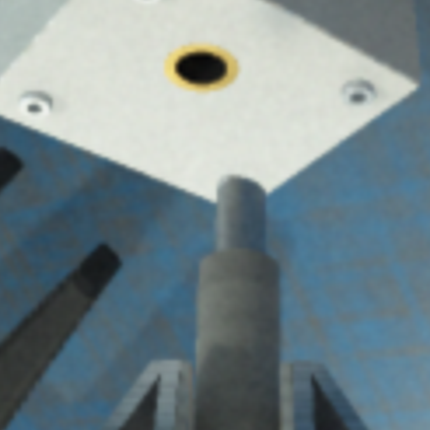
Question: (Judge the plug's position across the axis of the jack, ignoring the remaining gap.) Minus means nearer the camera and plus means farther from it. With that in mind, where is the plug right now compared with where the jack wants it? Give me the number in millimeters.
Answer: +4 mm

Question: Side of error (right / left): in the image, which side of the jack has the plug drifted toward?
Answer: Right

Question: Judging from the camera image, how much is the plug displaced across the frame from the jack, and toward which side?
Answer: 5 mm toward the right

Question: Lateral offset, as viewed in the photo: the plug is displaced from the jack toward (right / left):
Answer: Right
